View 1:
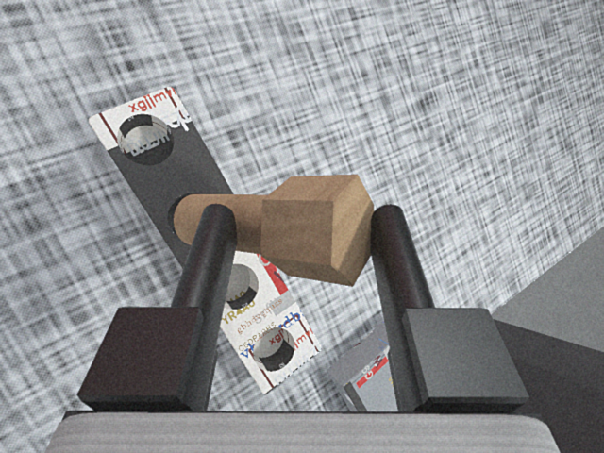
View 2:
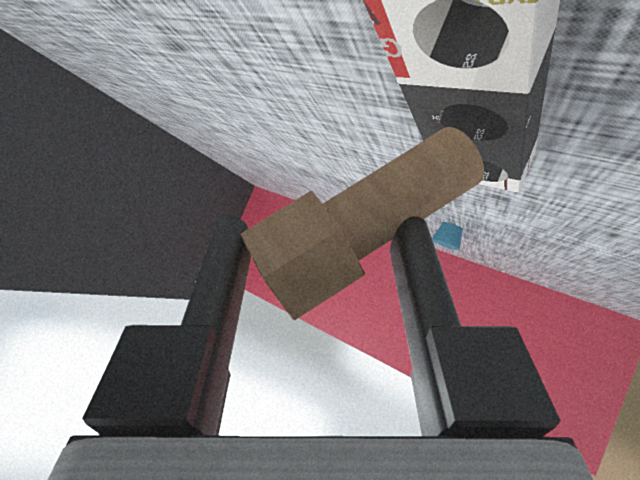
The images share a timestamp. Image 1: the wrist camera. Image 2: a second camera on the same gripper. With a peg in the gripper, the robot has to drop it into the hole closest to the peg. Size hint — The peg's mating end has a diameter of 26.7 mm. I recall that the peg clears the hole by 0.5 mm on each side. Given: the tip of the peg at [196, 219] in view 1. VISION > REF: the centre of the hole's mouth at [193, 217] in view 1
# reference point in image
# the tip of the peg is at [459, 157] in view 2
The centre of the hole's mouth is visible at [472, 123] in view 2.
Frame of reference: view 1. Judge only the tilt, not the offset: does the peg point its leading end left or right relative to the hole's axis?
Left
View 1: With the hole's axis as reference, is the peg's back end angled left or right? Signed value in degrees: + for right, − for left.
34.9
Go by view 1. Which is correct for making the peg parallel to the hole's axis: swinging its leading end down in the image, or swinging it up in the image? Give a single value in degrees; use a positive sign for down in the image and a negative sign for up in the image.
2.9
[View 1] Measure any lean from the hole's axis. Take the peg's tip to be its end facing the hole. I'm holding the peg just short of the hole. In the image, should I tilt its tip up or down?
Down
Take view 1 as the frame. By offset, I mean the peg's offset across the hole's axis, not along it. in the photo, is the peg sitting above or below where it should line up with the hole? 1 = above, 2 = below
2
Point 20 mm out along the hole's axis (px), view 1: [196, 216]
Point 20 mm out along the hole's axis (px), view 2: [454, 167]
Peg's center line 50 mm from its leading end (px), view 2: [356, 222]
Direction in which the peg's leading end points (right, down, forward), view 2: [0.84, -0.53, 0.07]
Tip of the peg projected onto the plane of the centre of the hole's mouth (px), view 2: [473, 121]
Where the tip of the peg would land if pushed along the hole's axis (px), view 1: [193, 220]
